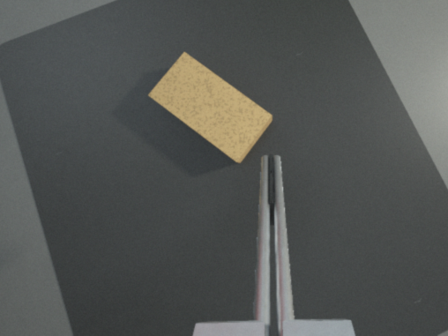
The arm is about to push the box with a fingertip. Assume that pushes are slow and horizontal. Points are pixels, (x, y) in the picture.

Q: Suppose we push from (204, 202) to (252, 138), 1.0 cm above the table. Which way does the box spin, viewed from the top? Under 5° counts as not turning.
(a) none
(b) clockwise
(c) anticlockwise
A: c
